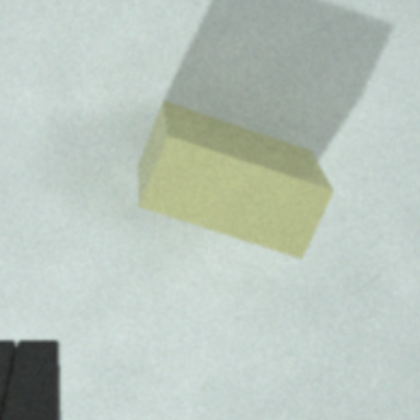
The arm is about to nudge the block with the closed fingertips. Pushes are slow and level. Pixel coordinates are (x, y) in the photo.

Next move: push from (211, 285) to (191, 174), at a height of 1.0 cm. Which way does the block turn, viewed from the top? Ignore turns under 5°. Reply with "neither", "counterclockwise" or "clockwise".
clockwise
